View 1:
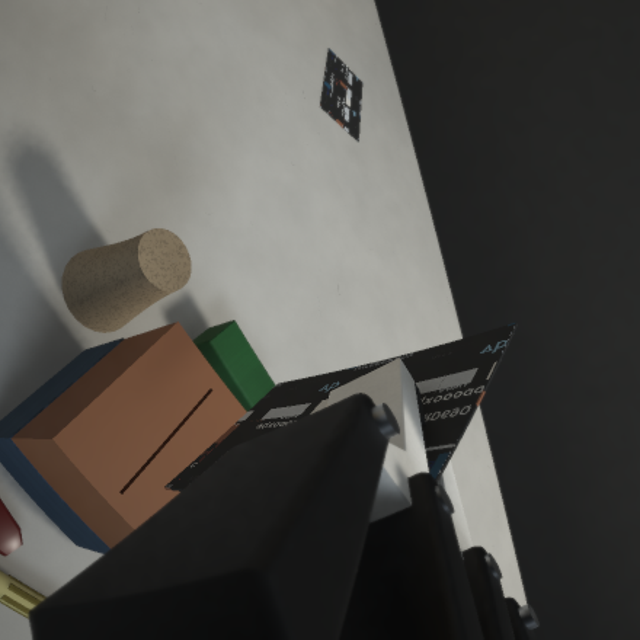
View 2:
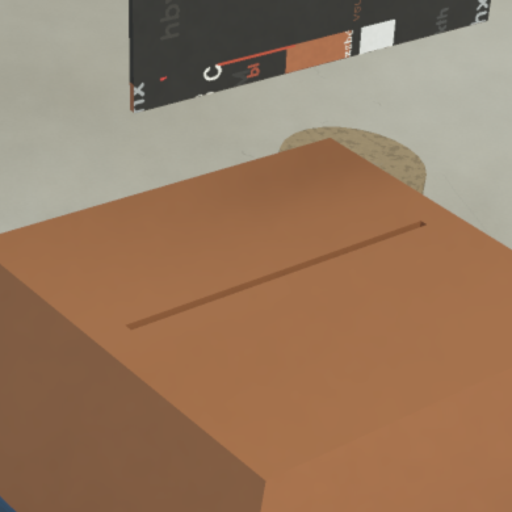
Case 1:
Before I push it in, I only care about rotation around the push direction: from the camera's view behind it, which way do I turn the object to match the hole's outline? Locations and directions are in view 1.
Counterclockwise
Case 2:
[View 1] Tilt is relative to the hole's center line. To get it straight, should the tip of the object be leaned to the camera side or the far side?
Lean it 5.0° to the camera side.
